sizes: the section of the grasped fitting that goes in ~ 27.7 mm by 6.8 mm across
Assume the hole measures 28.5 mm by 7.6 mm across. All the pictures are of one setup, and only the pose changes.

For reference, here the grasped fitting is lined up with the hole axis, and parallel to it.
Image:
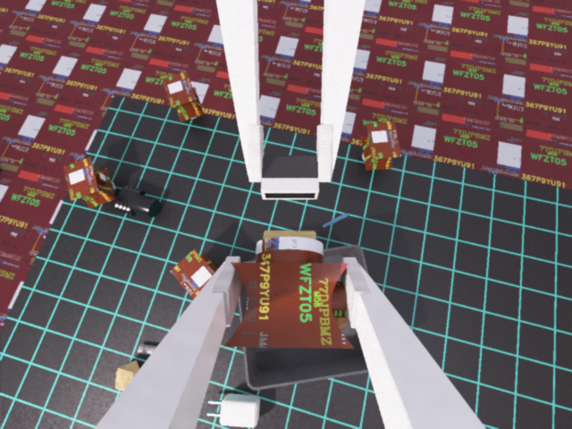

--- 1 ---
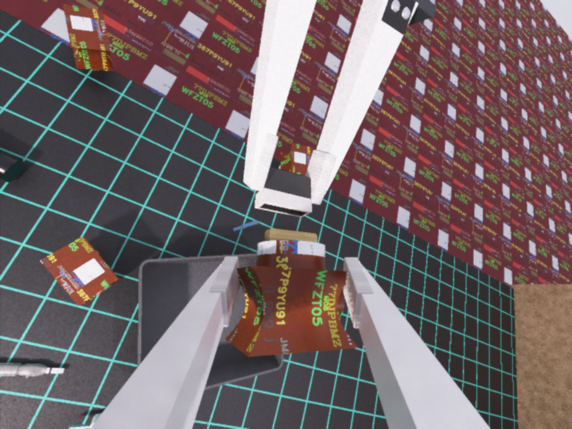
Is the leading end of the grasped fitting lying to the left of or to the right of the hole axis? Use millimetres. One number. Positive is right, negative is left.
4
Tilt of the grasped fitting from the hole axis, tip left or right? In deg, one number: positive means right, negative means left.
1
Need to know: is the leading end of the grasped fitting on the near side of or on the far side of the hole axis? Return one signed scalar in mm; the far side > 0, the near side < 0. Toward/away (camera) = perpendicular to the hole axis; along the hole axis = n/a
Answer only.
-9
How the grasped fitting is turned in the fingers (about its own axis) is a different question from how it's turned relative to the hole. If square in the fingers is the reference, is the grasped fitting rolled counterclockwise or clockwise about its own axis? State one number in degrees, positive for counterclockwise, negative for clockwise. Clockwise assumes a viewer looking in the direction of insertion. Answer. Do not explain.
-26
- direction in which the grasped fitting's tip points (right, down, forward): [0.03, -0.97, 0.24]

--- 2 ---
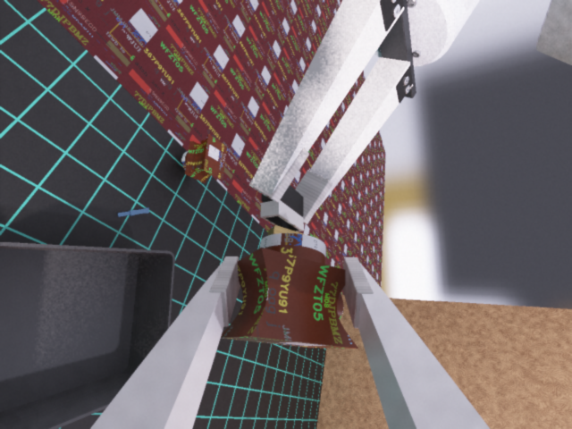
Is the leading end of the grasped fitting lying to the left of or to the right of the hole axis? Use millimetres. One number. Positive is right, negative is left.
6
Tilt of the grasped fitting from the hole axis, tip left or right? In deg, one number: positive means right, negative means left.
4
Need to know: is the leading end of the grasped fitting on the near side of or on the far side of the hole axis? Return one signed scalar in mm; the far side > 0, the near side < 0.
-3
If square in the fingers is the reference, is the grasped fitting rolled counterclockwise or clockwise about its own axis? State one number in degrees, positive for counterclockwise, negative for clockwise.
-32
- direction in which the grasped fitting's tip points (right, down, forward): [0.07, -0.89, 0.45]

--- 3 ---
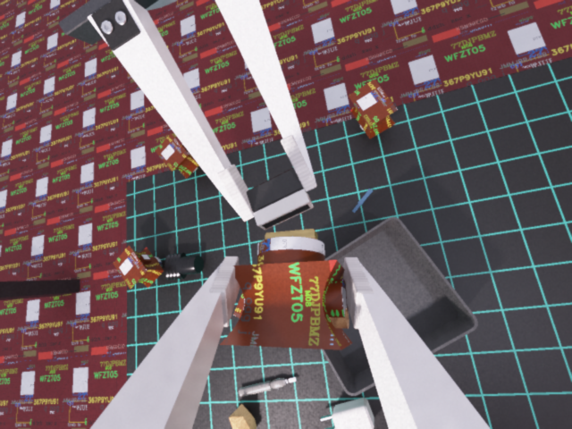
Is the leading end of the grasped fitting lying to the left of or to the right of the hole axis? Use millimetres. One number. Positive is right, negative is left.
-1
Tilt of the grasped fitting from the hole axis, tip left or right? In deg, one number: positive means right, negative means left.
20
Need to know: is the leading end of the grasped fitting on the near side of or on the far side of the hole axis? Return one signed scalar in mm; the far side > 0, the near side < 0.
-2
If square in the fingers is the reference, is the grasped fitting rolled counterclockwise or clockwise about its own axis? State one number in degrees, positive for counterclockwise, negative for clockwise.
18
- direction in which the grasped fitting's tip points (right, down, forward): [0.01, -0.94, 0.35]

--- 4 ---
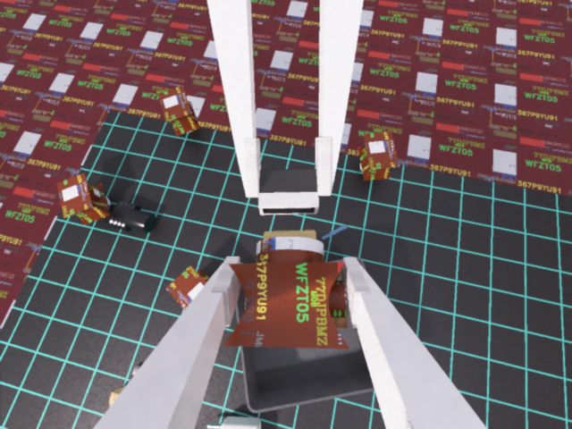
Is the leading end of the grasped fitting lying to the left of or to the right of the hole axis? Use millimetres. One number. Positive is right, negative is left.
1
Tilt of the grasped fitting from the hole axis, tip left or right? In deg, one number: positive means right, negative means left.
1
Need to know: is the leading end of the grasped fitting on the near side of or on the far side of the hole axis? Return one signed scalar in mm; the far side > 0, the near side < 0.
3
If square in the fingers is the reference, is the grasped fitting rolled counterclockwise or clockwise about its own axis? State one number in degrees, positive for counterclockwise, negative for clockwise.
7
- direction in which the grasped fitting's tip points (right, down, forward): [0.01, -0.94, 0.35]

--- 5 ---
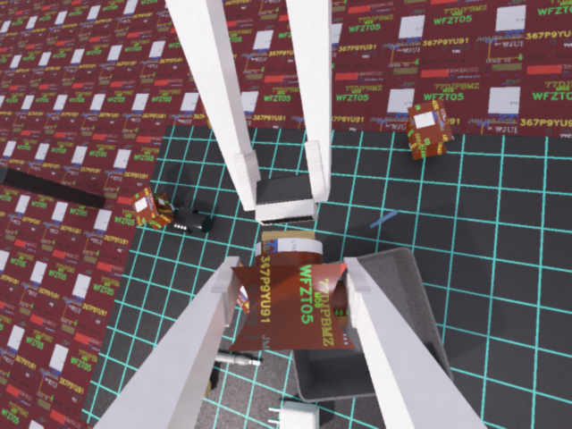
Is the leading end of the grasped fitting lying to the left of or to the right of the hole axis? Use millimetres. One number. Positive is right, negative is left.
1
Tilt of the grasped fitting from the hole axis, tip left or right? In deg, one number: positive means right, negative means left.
-1
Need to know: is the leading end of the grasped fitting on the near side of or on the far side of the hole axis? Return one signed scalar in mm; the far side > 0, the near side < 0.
2
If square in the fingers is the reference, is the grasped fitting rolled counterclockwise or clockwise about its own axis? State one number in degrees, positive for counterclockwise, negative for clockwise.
0
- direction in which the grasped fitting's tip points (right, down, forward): [-0.03, -0.95, 0.30]

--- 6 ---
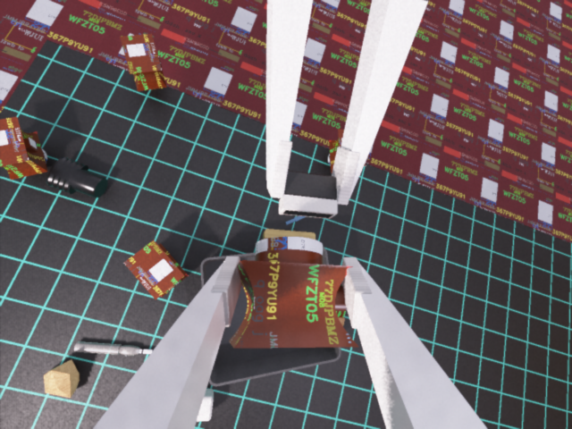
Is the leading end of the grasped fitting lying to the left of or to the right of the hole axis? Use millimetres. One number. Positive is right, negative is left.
-10
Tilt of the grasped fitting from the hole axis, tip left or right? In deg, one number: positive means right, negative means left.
-1
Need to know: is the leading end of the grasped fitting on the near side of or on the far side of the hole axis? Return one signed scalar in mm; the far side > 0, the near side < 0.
-7
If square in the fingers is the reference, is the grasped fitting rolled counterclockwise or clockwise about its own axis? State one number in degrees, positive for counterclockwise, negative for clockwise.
-15
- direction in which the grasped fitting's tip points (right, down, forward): [0.01, -0.94, 0.35]

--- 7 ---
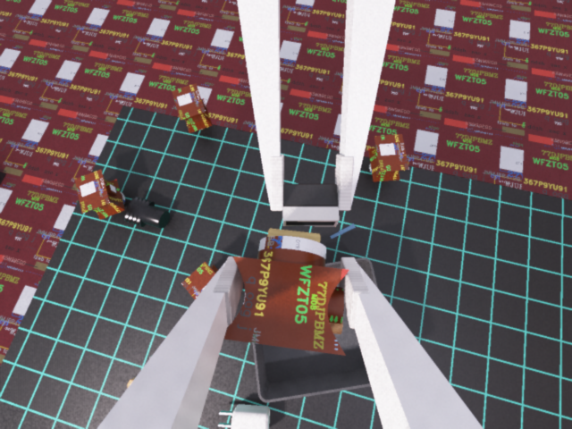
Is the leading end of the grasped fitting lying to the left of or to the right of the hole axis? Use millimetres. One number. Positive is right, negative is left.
-9
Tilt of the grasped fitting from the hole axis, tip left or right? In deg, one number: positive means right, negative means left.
6
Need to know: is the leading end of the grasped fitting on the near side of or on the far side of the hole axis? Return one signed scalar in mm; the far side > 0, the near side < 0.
-10
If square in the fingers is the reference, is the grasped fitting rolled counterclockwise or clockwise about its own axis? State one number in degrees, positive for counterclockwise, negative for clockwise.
0
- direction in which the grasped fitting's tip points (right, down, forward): [0.12, -0.93, 0.35]
